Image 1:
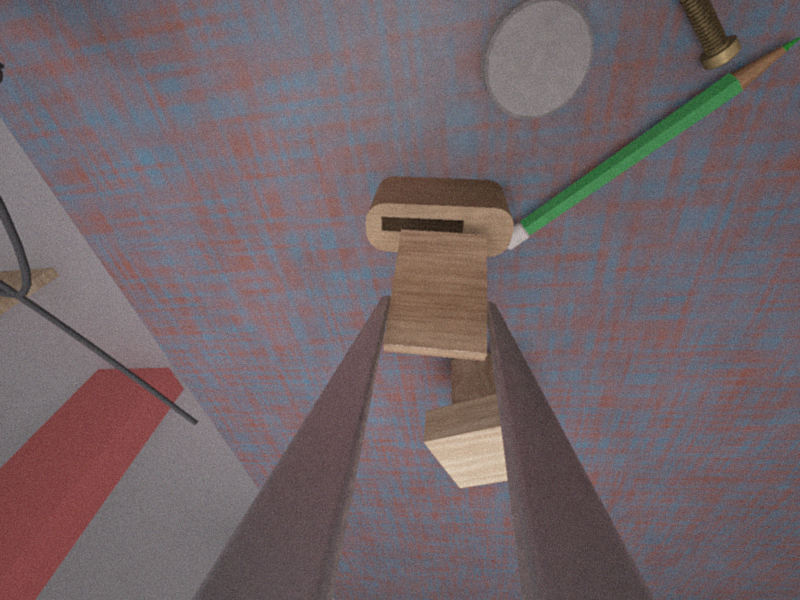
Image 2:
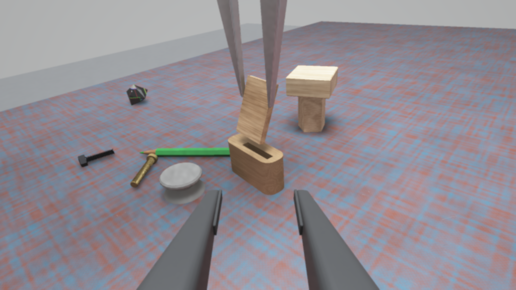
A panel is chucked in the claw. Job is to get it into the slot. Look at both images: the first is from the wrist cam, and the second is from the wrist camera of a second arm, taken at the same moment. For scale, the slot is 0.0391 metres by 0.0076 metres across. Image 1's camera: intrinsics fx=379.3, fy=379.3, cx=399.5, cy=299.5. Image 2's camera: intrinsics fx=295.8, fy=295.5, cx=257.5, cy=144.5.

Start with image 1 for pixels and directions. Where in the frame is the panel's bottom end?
x=443, y=236

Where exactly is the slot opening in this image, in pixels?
x=422, y=225

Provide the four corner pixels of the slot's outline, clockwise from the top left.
x=381, y=216, x=464, y=220, x=462, y=234, x=381, y=230

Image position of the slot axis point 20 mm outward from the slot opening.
x=419, y=246

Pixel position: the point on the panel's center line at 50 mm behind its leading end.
x=435, y=335

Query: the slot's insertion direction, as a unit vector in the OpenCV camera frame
[0.10, -0.60, 0.80]

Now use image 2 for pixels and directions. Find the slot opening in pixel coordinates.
x=257, y=150

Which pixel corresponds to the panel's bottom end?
x=249, y=137

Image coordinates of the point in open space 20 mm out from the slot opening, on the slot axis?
x=255, y=132

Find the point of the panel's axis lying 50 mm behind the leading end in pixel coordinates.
x=260, y=87

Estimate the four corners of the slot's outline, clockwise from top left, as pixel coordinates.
x=242, y=144, x=247, y=142, x=273, y=156, x=267, y=159

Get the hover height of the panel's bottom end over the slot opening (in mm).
10.8 mm

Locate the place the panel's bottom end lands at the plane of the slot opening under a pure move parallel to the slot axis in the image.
x=250, y=146

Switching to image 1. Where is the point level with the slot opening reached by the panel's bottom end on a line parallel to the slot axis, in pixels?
x=443, y=226

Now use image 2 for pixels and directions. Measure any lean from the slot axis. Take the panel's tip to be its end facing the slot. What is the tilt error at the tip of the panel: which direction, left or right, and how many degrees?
Left, 17°

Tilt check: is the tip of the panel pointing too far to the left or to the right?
left

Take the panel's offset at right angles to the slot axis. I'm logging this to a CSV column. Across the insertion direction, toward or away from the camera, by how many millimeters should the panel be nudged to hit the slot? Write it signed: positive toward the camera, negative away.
7.9

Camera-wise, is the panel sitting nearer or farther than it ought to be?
farther

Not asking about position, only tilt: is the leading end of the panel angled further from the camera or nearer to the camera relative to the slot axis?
nearer

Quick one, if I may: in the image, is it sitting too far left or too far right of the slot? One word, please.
left

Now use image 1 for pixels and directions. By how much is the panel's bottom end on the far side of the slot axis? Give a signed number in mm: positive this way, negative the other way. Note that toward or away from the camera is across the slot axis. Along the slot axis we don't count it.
-0.4

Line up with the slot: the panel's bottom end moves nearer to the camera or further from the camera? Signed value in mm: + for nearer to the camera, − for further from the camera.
-0.4
